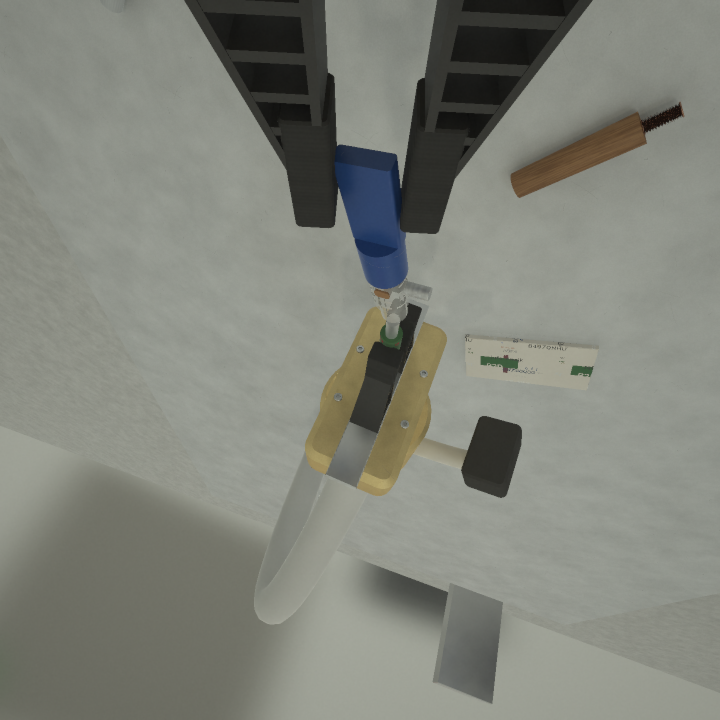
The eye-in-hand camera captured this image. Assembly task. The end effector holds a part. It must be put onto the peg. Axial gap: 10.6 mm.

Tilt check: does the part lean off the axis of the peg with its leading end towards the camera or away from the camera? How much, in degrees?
Towards, 7°

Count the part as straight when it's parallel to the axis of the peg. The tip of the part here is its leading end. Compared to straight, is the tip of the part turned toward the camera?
Yes

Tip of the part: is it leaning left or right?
Right.

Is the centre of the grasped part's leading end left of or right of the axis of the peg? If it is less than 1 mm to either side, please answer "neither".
neither

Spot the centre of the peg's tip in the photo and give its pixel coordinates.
(393, 320)

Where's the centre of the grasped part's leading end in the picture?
(394, 311)

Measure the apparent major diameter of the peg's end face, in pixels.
14 px

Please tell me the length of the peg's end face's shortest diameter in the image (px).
13 px

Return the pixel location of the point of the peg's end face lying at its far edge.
(394, 313)

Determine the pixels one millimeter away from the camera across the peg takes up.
2.4

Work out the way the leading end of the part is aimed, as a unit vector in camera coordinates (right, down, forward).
[0.17, 0.37, 0.91]

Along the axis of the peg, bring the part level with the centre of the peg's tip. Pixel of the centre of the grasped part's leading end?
(393, 320)

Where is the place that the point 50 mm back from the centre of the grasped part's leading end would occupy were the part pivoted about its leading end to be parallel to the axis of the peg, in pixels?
(403, 246)
